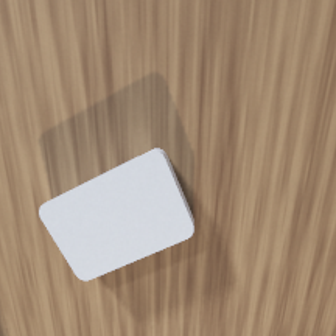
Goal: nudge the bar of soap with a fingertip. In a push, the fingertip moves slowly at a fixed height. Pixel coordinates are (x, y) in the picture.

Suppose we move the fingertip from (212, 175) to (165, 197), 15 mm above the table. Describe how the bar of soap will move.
It slides along with almost no turn.
